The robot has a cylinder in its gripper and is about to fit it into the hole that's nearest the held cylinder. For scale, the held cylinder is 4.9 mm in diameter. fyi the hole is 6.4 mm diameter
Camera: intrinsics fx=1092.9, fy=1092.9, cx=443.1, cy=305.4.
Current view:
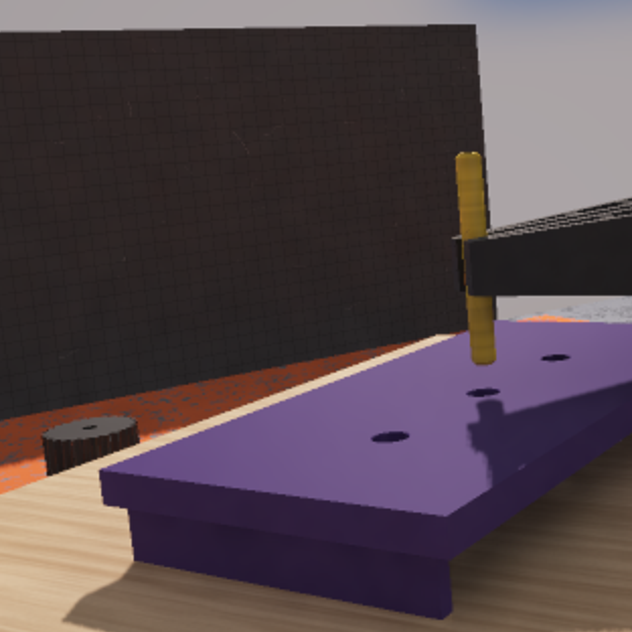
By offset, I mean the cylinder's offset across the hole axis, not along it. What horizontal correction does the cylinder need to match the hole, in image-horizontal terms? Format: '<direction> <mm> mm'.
left 1 mm
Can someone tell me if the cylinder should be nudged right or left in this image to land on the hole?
It should be nudged left.
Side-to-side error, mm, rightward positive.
1 mm
